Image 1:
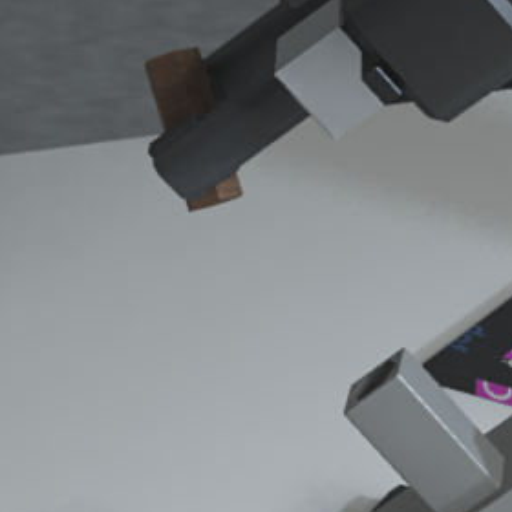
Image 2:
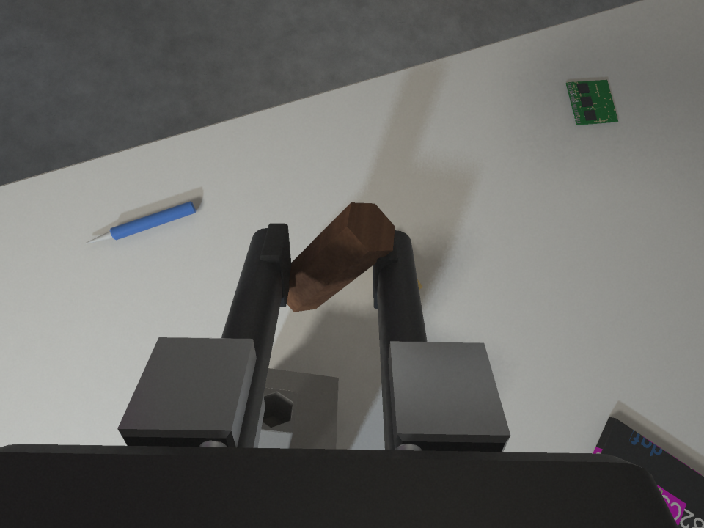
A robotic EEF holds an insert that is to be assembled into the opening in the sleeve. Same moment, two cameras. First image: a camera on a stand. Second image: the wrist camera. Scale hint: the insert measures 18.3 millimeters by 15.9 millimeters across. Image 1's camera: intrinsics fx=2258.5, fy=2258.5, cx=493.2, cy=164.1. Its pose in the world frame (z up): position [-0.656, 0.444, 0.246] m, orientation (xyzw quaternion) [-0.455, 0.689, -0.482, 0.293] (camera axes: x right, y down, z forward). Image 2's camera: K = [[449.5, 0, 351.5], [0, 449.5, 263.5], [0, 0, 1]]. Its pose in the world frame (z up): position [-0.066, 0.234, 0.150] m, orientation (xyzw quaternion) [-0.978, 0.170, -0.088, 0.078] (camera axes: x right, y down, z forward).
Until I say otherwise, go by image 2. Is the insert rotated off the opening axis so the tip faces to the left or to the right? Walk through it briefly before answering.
Tip at (299, 290)
30 mm back along its center line: (342, 252)
If it were straight, that would be at (311, 221)
The difference has a component of 35.2 px to the right
At about 3.13 px/mm, that's 35.2 / 3.13 = 11.2 mm
Its rear end leans asin(11.2 / 30) = 22° that way, so its tip points to the left
Final answer: left
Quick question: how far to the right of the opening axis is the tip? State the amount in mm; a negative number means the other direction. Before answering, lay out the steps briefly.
Tip at (299, 290), opening at (274, 408)
Gap along the axis ≈ 73.3 mm
Pushed straight in, it lands at (278, 409)
Its miss has a component of 4.1 px to the right
Scale that way ≈ 2.19 px/mm
Offset = 4.1 / 2.19 = 1.9 mm
Final answer: 1.9
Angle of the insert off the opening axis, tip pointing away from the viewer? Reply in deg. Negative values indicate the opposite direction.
19
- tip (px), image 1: (216, 203)
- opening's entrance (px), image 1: (373, 379)
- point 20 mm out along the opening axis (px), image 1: (331, 333)
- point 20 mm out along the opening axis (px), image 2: (278, 381)
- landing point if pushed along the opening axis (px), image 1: (374, 377)
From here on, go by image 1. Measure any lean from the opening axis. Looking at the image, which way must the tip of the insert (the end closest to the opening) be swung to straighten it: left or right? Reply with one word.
right
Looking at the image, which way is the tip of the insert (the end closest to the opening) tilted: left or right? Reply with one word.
left
